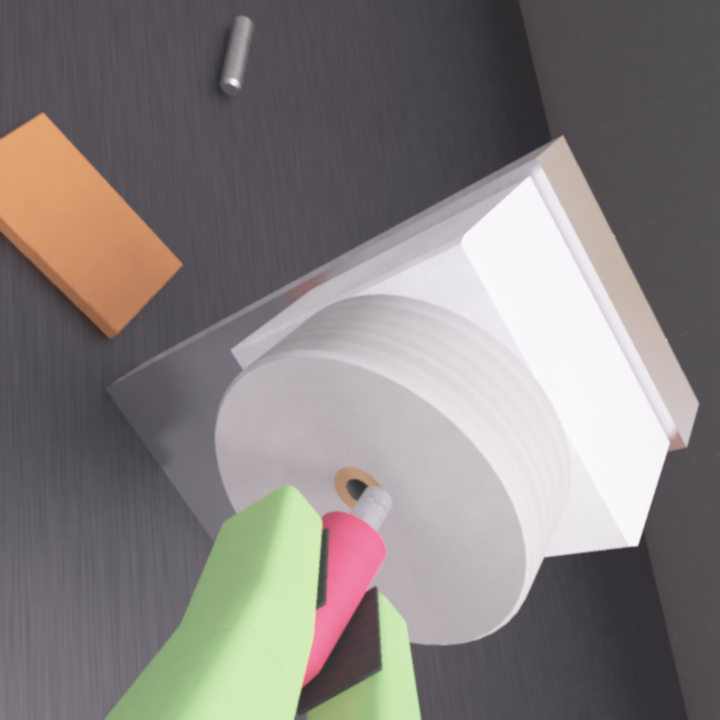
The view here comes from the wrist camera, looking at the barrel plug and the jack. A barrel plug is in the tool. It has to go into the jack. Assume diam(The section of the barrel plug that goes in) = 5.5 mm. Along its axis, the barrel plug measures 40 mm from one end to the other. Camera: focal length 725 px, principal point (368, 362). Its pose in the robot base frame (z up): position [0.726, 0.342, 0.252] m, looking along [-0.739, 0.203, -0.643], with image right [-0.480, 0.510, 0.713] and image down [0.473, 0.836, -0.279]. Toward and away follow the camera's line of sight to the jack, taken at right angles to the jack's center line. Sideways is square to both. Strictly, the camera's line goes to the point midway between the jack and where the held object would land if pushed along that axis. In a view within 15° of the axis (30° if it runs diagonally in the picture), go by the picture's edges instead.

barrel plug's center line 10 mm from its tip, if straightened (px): (352, 531)
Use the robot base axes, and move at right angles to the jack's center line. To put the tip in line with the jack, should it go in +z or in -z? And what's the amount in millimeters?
-z, 7.8 mm
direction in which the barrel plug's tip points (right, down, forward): [0.44, -0.54, 0.72]
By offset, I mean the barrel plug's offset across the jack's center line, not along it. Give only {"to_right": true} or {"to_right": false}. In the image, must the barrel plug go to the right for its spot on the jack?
{"to_right": false}
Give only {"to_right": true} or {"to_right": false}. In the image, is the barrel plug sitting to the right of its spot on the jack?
{"to_right": true}
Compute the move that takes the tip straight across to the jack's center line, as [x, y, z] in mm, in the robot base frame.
[0.0, 0.2, -7.8]
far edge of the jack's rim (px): (353, 499)
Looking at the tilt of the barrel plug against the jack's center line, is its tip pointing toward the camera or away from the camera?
toward
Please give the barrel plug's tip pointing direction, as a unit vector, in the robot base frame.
[-1.00, -0.08, 0.00]
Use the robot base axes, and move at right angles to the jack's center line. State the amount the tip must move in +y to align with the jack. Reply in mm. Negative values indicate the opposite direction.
0.2
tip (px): (380, 495)
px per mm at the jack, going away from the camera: 3.5
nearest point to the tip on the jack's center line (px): (350, 502)
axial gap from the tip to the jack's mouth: 3.5 mm
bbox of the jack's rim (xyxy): [346, 478, 373, 503]
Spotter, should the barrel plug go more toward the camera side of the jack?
No
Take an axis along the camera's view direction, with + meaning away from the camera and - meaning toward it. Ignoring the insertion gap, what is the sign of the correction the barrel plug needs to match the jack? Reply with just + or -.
+
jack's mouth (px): (359, 491)
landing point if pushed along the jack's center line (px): (389, 483)
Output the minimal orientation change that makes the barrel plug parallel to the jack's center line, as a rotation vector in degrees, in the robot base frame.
[0, 0, -4]
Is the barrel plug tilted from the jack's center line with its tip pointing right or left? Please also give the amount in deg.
left, 4°
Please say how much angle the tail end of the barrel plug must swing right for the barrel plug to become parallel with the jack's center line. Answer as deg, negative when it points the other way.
-4
